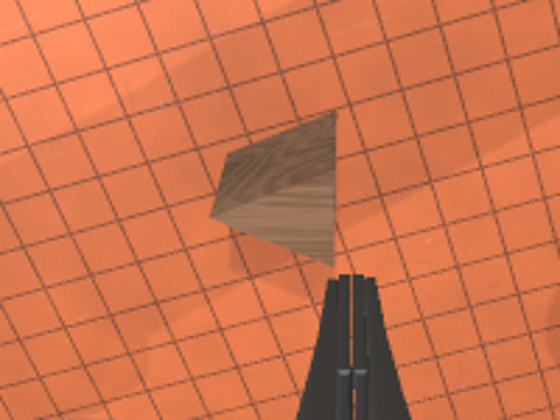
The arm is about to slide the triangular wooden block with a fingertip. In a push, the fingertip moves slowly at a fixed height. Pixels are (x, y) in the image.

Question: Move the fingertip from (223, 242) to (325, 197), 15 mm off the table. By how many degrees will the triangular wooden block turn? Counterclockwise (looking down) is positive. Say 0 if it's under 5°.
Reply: 26
